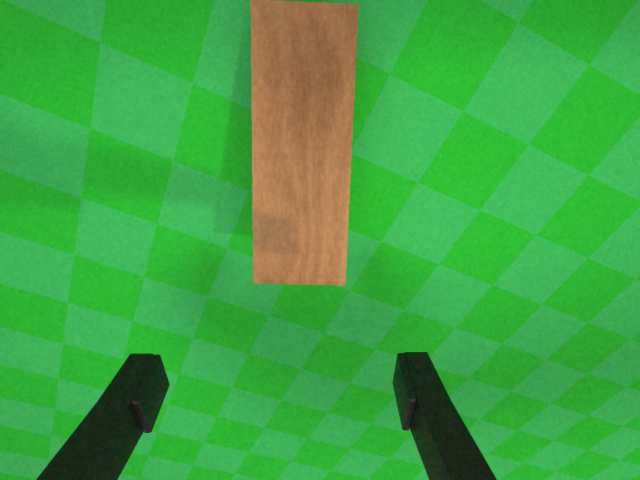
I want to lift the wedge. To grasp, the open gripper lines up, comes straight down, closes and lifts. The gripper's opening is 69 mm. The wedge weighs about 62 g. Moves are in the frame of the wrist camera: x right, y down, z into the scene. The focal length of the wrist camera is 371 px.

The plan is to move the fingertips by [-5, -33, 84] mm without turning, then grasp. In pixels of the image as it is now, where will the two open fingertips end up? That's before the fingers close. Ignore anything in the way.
[222, 250] and [353, 250]

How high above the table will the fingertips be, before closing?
11 mm

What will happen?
It's held firmly, and lifts cleanly.

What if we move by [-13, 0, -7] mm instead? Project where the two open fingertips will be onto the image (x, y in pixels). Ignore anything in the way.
[108, 377] and [352, 376]

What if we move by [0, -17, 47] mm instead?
[211, 291] and [372, 291]
